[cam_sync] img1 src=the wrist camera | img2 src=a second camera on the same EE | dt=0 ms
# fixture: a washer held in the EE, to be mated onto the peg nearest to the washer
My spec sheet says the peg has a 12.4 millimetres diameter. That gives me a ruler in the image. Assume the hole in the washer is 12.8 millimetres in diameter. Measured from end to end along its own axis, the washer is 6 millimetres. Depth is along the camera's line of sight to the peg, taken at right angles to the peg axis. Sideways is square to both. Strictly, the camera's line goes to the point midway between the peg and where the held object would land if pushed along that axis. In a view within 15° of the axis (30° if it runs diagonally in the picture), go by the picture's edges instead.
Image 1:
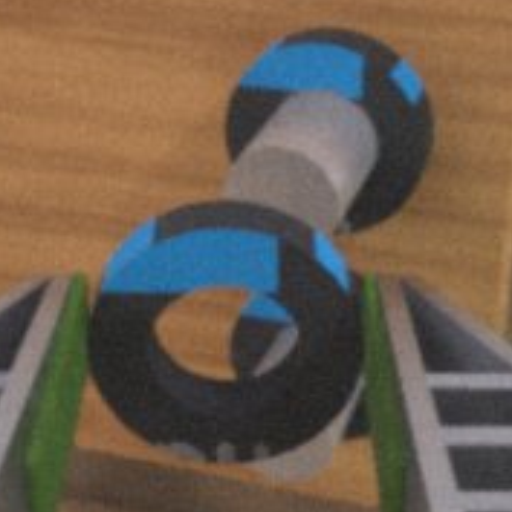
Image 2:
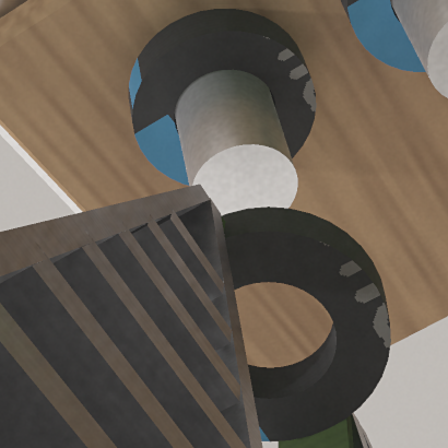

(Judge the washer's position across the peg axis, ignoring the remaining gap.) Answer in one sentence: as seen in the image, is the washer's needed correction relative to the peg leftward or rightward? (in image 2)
Its needed correction is rightward.

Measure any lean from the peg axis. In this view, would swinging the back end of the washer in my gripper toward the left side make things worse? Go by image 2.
Yes

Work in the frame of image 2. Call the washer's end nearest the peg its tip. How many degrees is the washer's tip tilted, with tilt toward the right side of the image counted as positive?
8°

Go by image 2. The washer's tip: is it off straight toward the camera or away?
Away, by 17°.

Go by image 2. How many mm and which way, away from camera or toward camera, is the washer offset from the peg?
2 mm toward the camera.
